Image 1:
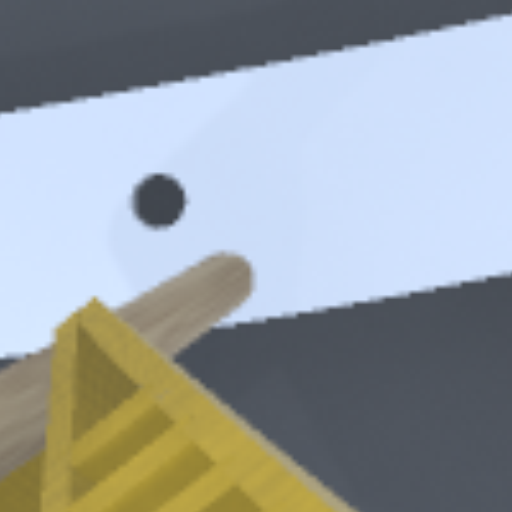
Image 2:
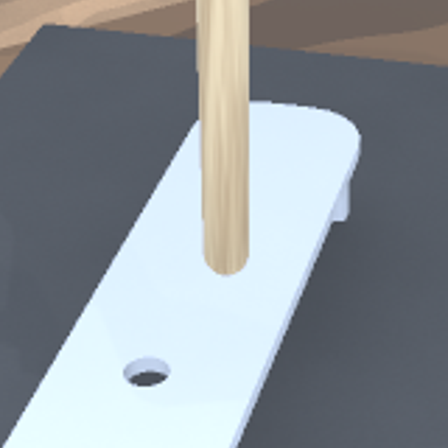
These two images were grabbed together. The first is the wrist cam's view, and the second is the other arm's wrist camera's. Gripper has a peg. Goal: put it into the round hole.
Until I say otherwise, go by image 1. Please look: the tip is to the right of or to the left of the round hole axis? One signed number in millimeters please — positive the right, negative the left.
9.3
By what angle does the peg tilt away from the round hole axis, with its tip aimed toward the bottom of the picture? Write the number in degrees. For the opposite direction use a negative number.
-5.6
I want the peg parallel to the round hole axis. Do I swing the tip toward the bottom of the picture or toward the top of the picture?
down
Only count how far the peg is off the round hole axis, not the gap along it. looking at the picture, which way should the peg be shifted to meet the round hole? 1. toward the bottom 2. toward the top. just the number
2
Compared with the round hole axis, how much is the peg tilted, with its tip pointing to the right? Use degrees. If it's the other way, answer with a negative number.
5.7
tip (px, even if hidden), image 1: (231, 276)
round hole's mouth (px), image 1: (158, 201)
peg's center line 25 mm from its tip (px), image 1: (164, 320)
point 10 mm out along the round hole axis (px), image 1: (141, 201)
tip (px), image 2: (226, 269)
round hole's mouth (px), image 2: (146, 371)
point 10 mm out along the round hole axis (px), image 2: (139, 309)
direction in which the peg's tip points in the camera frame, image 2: [-0.05, 0.66, 0.75]
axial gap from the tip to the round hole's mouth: 11.9 mm
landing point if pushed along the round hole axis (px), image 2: (231, 343)
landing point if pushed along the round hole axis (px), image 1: (245, 271)
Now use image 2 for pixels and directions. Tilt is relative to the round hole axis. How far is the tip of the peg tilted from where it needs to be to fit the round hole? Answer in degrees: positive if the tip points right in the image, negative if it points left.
-2.0°
